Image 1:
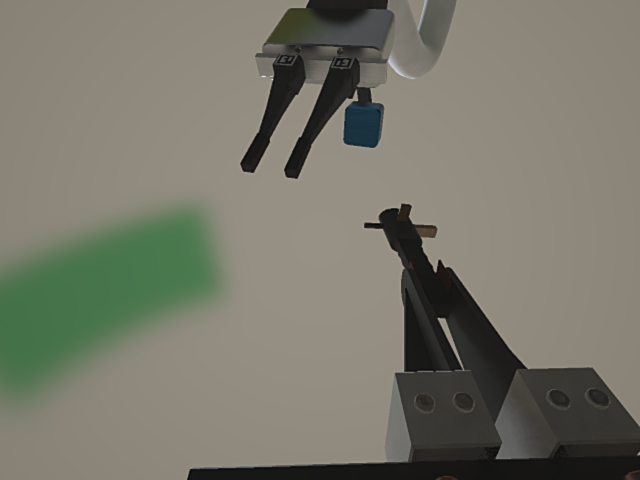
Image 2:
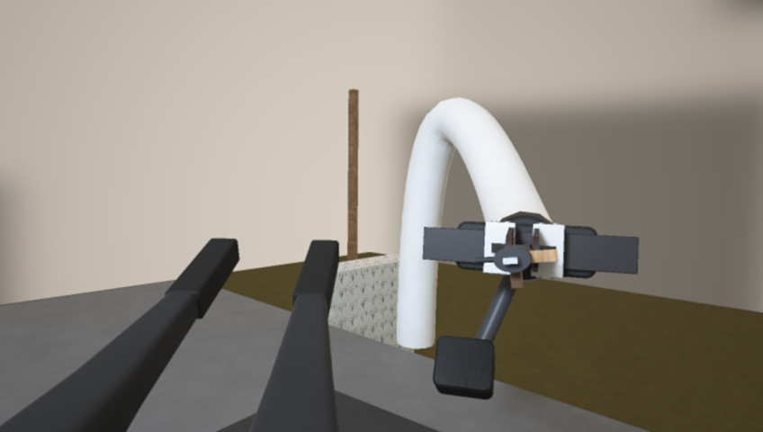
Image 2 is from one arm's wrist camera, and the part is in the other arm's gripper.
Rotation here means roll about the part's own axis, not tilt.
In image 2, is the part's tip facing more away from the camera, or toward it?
toward
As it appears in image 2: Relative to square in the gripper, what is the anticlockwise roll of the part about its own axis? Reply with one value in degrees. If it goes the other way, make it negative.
+8
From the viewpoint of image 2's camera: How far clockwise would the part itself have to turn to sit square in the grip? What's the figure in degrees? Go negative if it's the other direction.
+8
